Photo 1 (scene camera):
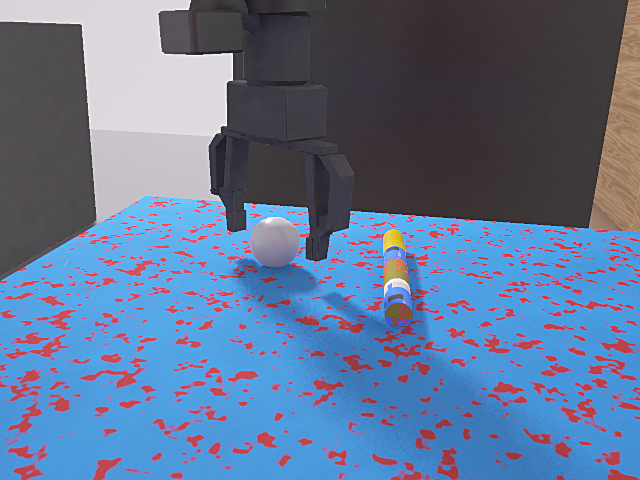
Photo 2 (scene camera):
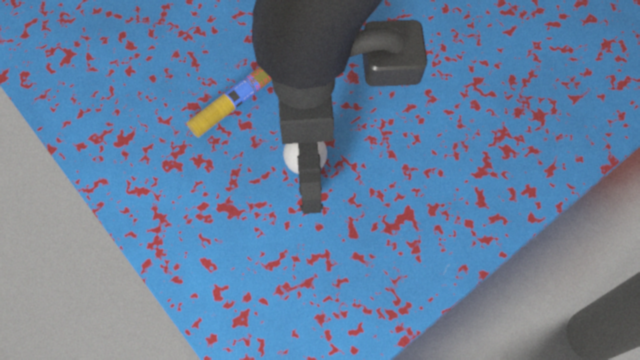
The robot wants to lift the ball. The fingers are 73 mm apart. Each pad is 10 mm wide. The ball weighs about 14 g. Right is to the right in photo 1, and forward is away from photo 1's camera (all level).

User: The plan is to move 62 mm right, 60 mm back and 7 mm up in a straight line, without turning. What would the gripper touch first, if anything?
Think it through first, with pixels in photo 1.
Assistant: Path of the gripper's tip: [274, 243] to [369, 266]
Height above the table: 17 mm to 25 mm
After 19 mm, a finger hits the ball at [259, 233].
Answer: The ball
